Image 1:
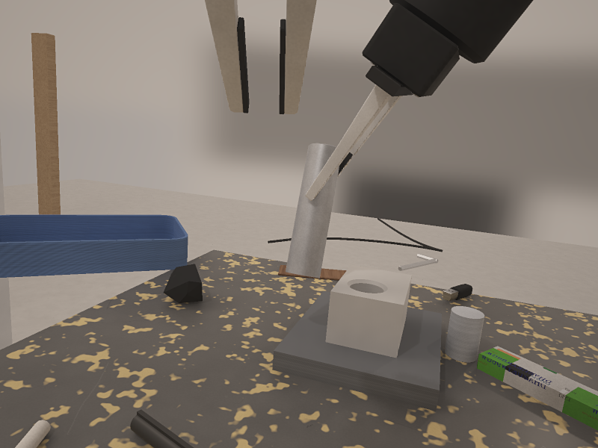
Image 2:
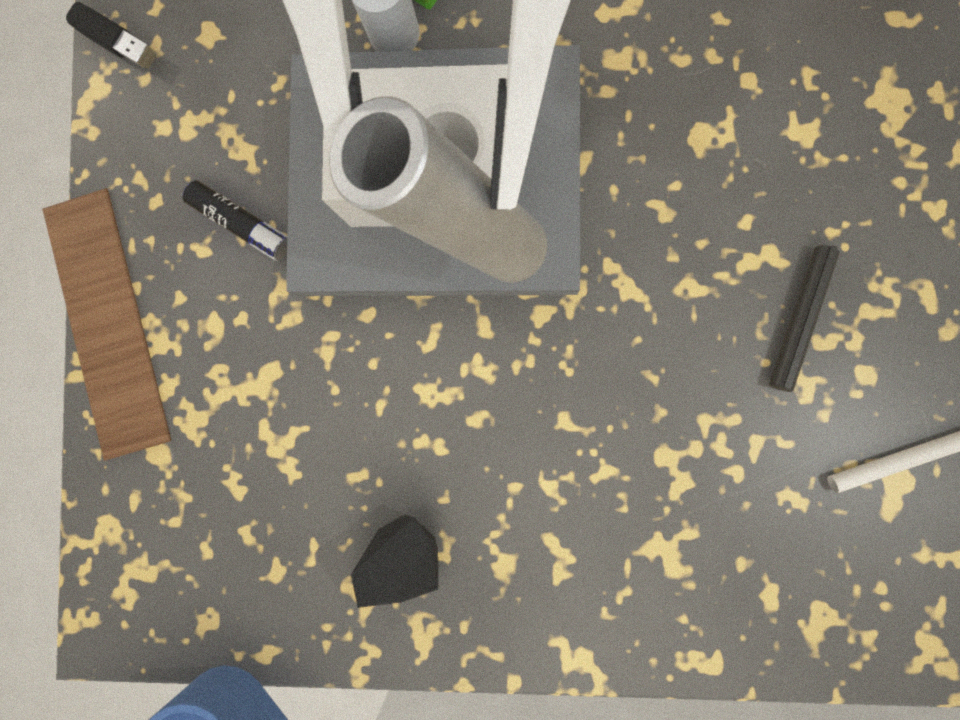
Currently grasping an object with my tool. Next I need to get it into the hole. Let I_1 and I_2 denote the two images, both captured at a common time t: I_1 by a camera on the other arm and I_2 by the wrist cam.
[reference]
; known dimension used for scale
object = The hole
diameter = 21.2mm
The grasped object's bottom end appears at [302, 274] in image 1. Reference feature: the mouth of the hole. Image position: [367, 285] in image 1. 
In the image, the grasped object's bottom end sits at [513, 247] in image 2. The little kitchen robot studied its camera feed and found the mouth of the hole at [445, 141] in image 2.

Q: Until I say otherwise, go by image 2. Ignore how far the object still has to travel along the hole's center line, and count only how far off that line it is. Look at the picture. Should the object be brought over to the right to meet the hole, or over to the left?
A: left

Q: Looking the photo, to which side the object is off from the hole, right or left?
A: Right

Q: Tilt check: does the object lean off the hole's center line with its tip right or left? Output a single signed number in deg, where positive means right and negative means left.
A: +17.1

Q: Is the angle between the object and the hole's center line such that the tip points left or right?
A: Right

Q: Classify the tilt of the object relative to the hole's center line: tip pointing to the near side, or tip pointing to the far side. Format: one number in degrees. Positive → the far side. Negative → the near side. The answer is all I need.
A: -4.6

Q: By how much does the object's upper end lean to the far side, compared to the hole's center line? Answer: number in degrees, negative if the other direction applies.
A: +4.6

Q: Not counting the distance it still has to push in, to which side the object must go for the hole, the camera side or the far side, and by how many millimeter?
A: To the far side, 40.2 mm.

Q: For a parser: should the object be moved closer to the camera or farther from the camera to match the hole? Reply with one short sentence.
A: It should be moved farther from the camera.

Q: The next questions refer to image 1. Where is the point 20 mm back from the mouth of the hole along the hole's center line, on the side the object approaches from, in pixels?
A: [370, 255]

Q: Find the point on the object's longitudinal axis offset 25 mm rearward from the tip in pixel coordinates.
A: [309, 233]

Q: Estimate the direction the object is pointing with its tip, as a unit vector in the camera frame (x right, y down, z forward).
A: [-0.18, 0.98, -0.09]

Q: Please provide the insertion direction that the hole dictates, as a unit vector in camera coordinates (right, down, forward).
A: [-0.08, 0.98, 0.20]

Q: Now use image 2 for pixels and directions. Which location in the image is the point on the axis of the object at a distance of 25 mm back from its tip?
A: [483, 226]

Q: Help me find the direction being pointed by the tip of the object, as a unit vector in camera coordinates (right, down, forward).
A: [0.37, 0.05, 0.93]

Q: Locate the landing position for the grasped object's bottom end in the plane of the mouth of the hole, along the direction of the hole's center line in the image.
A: [514, 253]

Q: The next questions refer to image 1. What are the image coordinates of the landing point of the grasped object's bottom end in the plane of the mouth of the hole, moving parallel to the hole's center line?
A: [301, 286]
